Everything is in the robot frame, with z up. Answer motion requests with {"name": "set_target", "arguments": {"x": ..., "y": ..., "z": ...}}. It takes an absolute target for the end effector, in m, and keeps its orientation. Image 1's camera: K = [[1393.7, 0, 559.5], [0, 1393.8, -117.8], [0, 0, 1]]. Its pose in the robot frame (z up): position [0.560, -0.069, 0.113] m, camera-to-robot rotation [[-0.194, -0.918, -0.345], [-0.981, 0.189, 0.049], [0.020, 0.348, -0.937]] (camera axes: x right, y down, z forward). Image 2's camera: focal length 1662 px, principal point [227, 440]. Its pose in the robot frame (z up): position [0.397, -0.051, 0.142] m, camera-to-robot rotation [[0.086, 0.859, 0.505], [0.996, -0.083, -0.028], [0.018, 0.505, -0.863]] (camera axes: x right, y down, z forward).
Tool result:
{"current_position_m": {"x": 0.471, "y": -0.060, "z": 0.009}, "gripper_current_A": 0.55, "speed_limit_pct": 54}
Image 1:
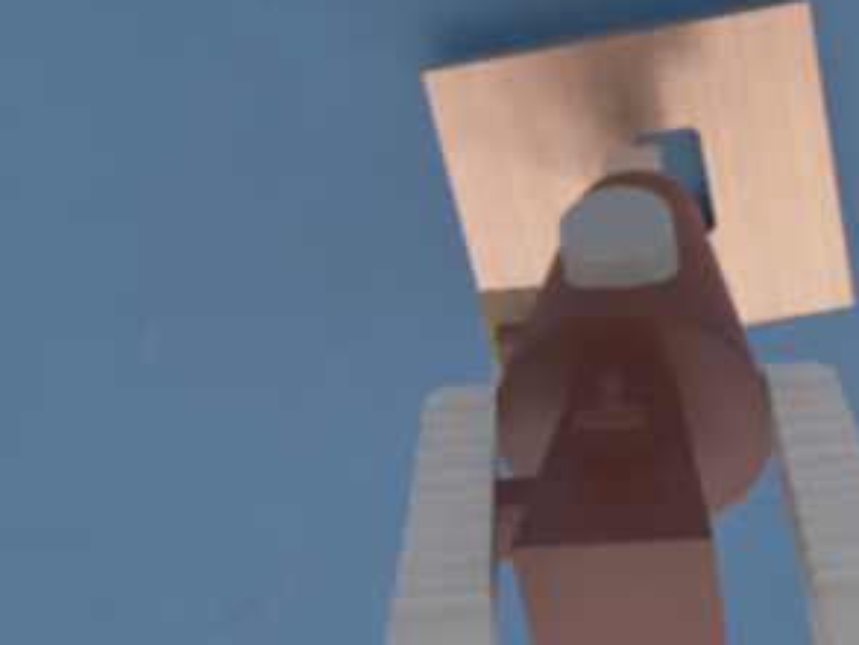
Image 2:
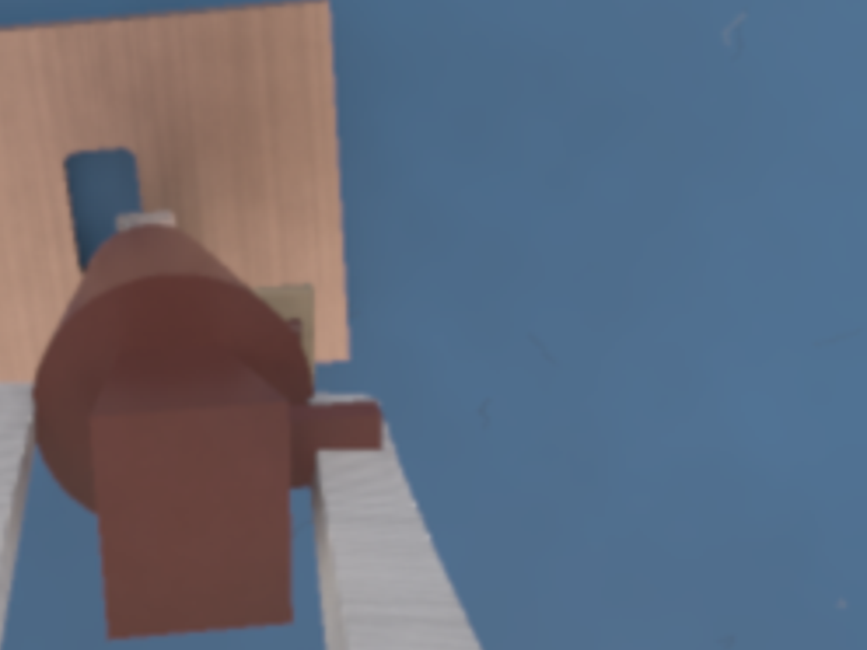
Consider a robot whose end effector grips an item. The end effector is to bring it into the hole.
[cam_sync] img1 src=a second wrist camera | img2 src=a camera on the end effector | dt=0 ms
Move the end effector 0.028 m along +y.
{"name": "set_target", "arguments": {"x": 0.471, "y": -0.032, "z": 0.009}}

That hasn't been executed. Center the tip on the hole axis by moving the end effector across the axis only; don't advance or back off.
{"name": "set_target", "arguments": {"x": 0.467, "y": -0.064, "z": 0.009}}
